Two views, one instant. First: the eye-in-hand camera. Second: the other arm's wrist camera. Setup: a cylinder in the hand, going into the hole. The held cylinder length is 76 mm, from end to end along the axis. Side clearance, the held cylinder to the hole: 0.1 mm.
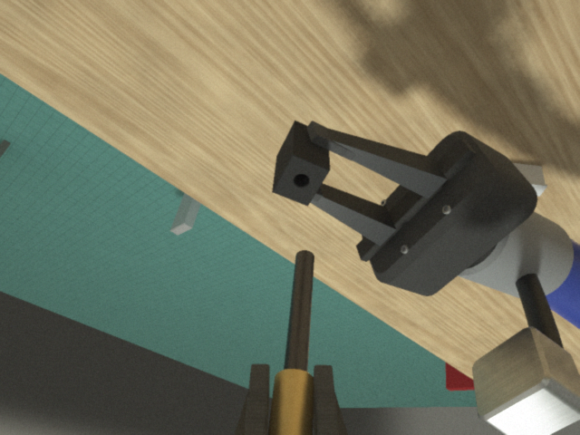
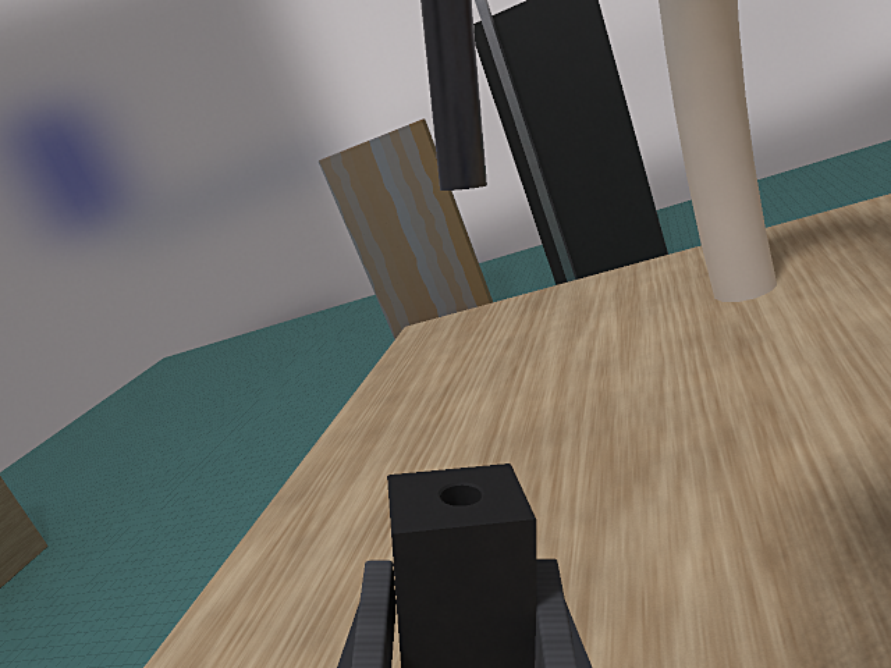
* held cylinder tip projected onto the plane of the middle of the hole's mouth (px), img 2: (473, 497)
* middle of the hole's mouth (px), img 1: (301, 180)
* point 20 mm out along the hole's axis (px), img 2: (456, 386)
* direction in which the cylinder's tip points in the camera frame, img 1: [0.09, -0.66, 0.75]
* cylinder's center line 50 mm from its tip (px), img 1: (294, 383)
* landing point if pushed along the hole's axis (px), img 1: (306, 179)
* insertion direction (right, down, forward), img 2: [0.04, 0.96, 0.28]
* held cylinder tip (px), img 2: (463, 188)
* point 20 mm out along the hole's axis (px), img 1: (300, 206)
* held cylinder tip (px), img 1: (305, 256)
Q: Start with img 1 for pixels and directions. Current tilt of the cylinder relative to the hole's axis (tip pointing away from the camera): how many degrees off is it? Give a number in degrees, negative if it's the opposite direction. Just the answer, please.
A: -3
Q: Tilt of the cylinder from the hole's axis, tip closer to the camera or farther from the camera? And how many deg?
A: closer, 3°
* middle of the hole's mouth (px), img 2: (461, 493)
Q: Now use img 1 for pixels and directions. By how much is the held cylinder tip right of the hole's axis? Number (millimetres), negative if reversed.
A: 2.4
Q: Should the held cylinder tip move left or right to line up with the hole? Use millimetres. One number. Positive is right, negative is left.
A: -2.4
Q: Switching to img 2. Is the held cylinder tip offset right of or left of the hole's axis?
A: right
